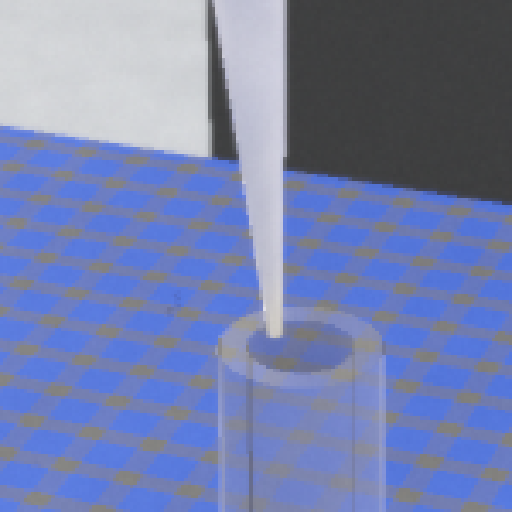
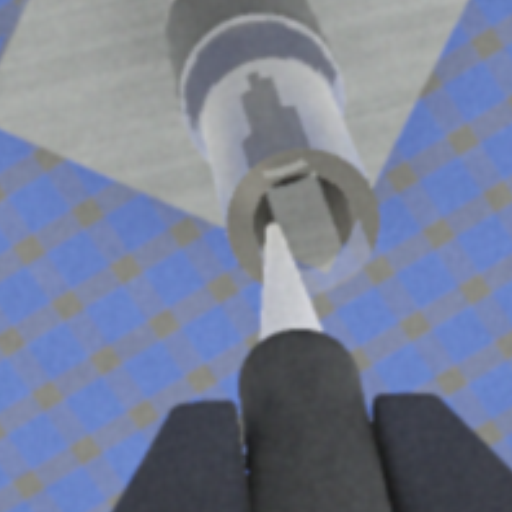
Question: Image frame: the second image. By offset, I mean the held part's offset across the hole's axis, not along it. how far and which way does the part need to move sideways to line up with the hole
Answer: 3 mm right
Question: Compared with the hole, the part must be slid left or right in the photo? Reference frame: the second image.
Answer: Right
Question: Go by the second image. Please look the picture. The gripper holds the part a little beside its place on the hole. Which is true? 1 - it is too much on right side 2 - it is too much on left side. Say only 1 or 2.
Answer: 2
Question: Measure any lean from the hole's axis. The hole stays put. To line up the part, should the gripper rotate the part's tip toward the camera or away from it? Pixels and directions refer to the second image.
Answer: Rotate the tip 2.1° away from the camera.
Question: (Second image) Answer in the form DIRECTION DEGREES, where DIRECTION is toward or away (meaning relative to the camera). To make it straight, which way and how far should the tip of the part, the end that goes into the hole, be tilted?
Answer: away 2.1
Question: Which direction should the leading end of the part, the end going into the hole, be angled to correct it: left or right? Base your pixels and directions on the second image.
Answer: left
